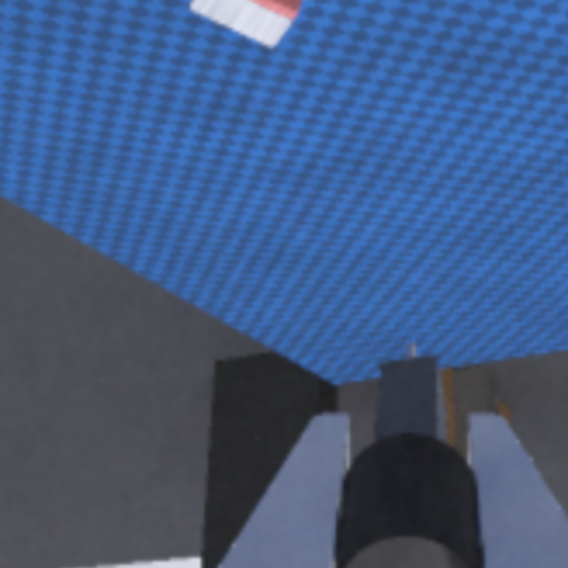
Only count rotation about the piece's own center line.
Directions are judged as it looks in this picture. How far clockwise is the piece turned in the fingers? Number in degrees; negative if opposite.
-9

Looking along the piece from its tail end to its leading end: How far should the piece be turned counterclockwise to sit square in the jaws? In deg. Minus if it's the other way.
-9

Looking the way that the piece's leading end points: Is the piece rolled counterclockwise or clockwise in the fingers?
Counterclockwise
